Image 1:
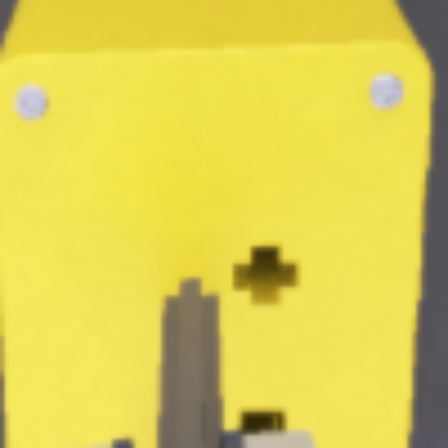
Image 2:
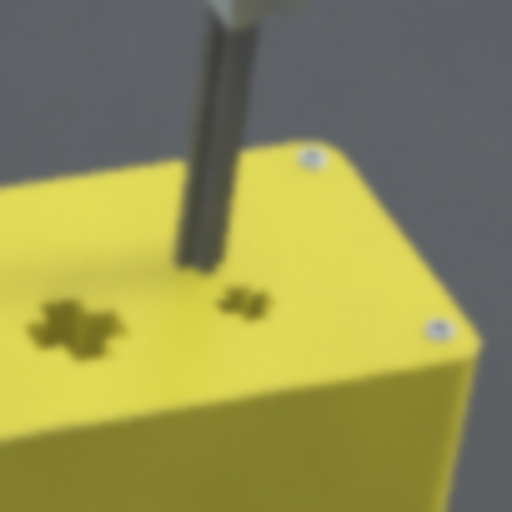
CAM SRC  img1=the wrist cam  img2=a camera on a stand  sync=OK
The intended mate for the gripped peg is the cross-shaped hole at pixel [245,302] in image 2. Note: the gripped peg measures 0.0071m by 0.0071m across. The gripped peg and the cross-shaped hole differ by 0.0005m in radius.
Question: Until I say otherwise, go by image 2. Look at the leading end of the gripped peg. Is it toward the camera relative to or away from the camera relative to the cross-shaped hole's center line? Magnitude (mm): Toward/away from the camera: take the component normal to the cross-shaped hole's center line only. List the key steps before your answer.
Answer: Image 2: leading end at (197, 263), cross-shaped hole at (245, 302)
Image 1: leading end at (191, 303), cross-shaped hole at (265, 277)
Let g be the gap along the axis, d the offset away from image 2's camera, and s the offset to the right in image 2
s ≈ -7.3 mm
In image 2 it looks 4.3 mm out along the axis: 0.82 g + 0.57 d = 4.3
In image 1 it looks 1.8 mm out along the axis: 0.35 g - 0.57 d - 0.74 s = 1.8
Solving: g = 0.6 mm, d = 6.7 mm
So: Away, 6.7 mm
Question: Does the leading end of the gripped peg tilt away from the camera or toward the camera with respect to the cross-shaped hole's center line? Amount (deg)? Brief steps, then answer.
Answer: Leading end at (197, 263)
30 mm back along its center line: (224, 77)
If it were straight, that would be at (225, 79)
The difference has a component of 1.3 px away from the camera
At about 4.06 px/mm, that's 1.3 / 4.06 = 0.3 mm
Its rear end leans asin(0.3 / 30) = 1° that way, so its leading end points toward the camera
So: Toward, 1 degree
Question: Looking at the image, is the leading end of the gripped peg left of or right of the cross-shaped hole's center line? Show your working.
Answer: Leading end at (197, 263), cross-shaped hole at (245, 302)
Gap along the axis ≈ 0.6 mm
Pushed straight in, it lands at (197, 266)
Its miss has a component of 52.5 px left
Scale that way ≈ 7.19 px/mm
Offset = 52.5 / 7.19 = 7.3 mm
So: Left
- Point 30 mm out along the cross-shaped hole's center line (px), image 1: (279, 372)
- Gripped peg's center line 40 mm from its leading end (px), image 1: (190, 440)
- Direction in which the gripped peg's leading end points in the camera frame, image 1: [0.10, -0.49, 0.87]
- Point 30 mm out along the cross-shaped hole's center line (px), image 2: (274, 117)
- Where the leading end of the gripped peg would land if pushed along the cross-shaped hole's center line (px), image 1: (191, 302)
